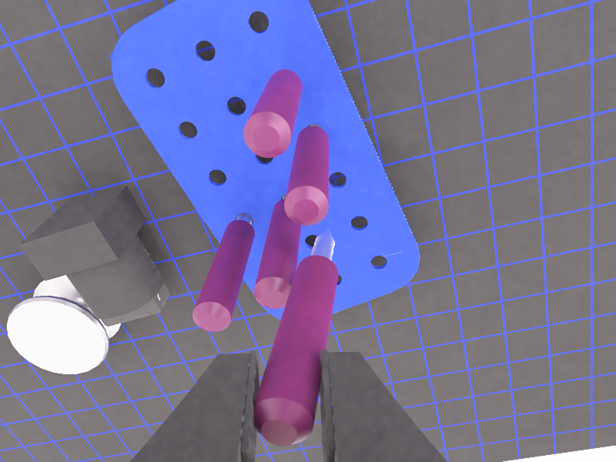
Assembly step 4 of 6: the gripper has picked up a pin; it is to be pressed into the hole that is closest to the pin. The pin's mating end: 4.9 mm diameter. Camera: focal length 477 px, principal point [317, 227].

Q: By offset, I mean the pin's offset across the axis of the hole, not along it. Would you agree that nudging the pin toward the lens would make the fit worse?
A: No
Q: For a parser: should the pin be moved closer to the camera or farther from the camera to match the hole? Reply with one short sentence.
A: It should be moved closer to the camera.
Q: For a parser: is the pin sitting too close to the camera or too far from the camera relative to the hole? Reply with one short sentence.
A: It is too far from the camera.
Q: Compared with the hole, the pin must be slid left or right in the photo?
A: Right
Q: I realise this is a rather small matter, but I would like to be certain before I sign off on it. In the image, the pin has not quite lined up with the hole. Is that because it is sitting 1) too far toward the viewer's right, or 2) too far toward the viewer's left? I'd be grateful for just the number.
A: 2
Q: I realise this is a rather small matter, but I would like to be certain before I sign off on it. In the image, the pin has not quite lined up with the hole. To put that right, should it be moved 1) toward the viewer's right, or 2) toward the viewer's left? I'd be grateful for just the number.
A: 1
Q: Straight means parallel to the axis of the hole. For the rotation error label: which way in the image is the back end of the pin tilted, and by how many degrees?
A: Left, 6°
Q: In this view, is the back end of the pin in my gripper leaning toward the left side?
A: Yes
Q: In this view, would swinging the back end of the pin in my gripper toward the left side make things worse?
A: Yes
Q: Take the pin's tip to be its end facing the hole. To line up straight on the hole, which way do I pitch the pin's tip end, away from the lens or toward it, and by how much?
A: Toward the lens, 3°
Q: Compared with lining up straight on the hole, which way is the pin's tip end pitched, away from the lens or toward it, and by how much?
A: Away from the lens, 3°
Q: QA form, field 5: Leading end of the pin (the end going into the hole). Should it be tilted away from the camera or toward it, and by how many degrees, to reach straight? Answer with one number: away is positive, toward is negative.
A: -3°
